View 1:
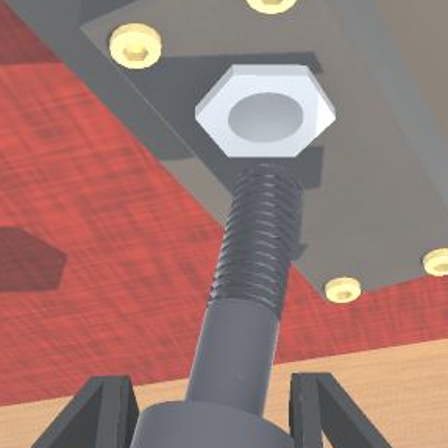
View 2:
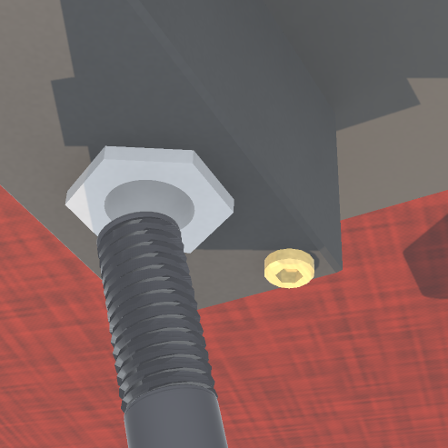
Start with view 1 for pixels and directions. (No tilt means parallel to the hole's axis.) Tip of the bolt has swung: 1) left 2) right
2

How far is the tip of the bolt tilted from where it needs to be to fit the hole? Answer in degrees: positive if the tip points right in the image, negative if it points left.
+13.0°

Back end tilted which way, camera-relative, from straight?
Toward the camera.

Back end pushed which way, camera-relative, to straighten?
Away from the camera.

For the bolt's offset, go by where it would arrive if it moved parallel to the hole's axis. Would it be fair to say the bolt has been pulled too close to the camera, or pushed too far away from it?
pushed
